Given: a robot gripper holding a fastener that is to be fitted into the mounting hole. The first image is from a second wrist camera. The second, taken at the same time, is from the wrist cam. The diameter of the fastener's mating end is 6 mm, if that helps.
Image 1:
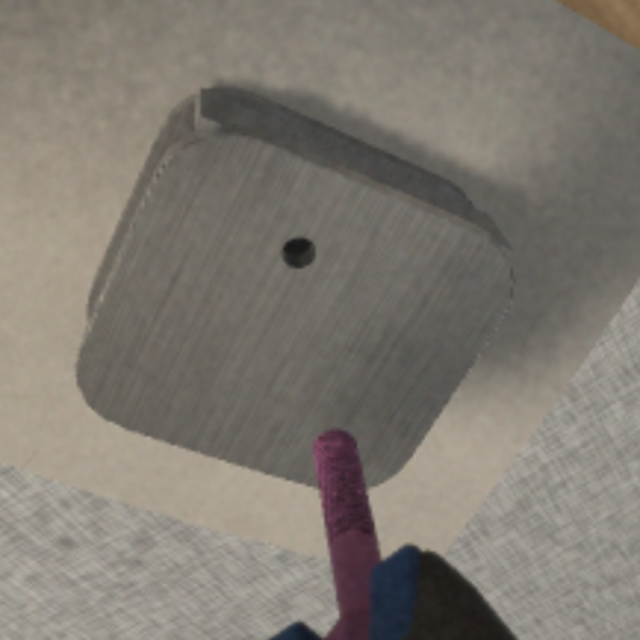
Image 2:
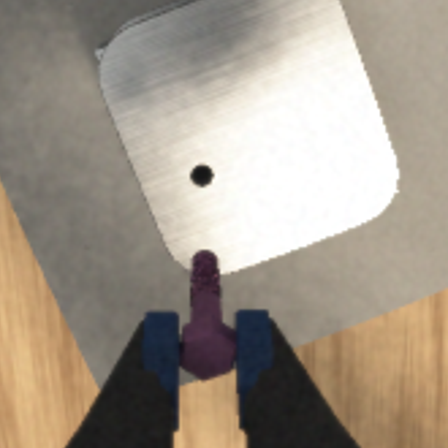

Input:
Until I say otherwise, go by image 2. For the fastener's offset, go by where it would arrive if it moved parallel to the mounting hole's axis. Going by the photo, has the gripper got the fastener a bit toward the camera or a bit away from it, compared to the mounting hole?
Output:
A bit away from the camera, 1.7 mm.
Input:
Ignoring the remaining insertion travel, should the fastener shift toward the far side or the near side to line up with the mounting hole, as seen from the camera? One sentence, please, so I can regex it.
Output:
It should shift toward the near side.
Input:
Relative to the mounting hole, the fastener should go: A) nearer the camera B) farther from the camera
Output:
A
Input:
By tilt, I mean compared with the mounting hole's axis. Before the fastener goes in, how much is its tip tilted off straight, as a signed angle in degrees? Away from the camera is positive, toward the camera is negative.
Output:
-2°
